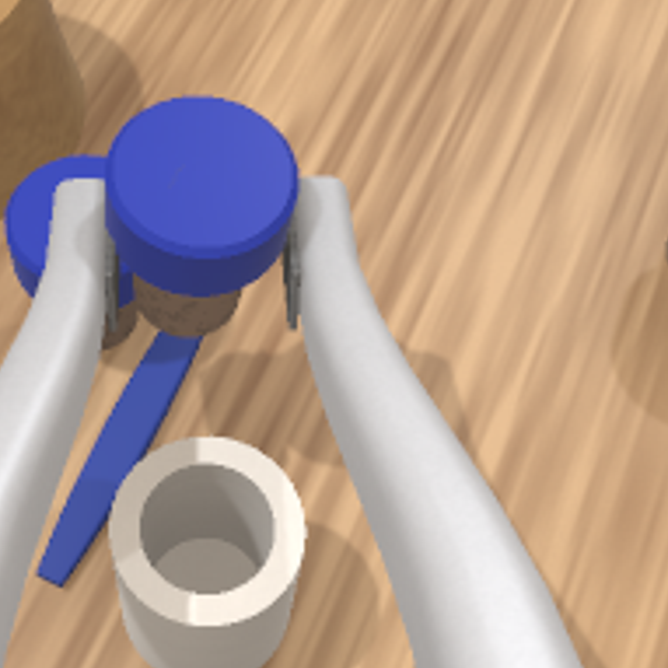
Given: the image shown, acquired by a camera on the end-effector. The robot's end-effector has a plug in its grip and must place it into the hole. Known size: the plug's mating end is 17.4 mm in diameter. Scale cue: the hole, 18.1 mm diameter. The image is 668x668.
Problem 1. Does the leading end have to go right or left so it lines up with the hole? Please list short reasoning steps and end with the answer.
Leading end at (186, 290), hole at (207, 527)
Gap along the axis ≈ 3.4 mm
Pushed straight in, it lands at (187, 301)
Its miss has a component of 19.8 px left
Scale that way ≈ 7.12 px/mm
Offset = 19.8 / 7.12 = 2.8 mm
=> Right
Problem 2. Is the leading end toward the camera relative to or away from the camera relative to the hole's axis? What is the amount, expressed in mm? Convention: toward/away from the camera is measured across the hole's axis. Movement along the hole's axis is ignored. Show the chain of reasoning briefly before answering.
Leading end at (186, 290), hole at (207, 527)
Gap along the axis ≈ 3.4 mm
Pushed straight in, it lands at (187, 301)
Its miss has a component of 225.1 px away from the camera
Scale that way ≈ 6.53 px/mm
Offset = 225.1 / 6.53 = 34.5 mm
=> 34.5 mm away
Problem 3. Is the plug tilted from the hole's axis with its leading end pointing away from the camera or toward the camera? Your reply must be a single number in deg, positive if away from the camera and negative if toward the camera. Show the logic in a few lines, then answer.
If it were straight, the plug would be seen about 30° from end-on
It's seen about 29° from end-on
Its upper end leans 30 - 29 = 1° toward the camera, so its leading end points away from the camera
=> 1
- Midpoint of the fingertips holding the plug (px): (200, 198)
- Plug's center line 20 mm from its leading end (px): (196, 218)
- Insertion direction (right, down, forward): [0.02, 0.53, 0.85]
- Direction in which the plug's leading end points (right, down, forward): [-0.05, 0.51, 0.86]
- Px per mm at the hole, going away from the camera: 7.2
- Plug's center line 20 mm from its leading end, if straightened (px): (185, 215)
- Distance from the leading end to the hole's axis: 34.6 mm
